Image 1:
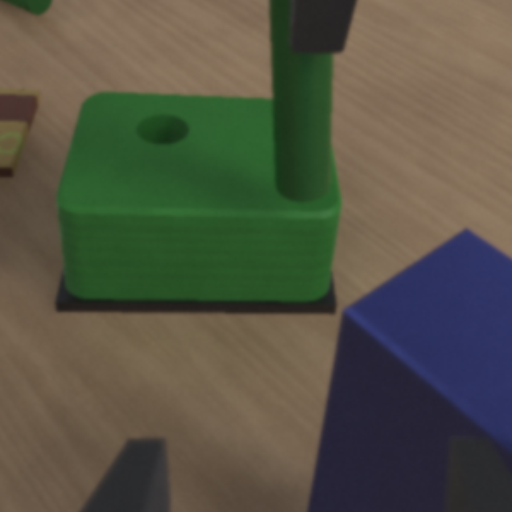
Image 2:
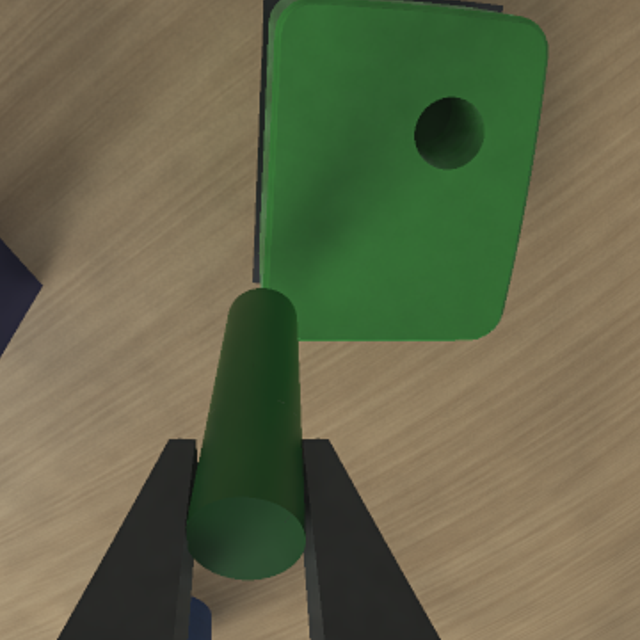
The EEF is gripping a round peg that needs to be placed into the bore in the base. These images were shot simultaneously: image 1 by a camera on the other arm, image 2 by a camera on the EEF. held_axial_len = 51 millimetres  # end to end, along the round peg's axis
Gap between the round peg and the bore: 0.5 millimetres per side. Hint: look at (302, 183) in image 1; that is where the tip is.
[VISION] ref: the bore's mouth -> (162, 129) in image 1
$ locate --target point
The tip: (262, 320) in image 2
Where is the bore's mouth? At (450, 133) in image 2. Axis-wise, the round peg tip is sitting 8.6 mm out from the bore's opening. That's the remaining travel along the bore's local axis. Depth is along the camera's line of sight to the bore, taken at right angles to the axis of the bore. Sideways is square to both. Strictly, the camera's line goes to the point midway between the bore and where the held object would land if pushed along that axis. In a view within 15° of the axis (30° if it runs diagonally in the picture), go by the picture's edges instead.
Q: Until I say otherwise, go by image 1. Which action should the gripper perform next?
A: Swing the round peg's back end 5.7 deg to the right and 3.5 deg further from the camera, pivoting on its tip. Move the round peg 31.0 mm to the left and 29.1 mm further from the camera. Then slide it straight in.
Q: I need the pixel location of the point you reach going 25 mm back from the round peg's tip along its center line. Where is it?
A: (302, 82)
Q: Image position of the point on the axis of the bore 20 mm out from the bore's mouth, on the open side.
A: (162, 55)
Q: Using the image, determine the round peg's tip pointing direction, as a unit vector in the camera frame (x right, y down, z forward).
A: [0.00, 0.77, 0.63]
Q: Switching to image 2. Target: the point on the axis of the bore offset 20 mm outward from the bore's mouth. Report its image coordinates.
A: (493, 170)
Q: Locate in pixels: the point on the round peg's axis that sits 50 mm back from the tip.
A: (245, 537)
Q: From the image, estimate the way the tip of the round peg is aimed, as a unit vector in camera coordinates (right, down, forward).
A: [0.05, -0.26, 0.96]
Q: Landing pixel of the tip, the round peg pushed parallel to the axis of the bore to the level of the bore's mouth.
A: (261, 295)
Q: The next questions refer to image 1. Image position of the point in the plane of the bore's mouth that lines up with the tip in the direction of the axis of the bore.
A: (299, 215)
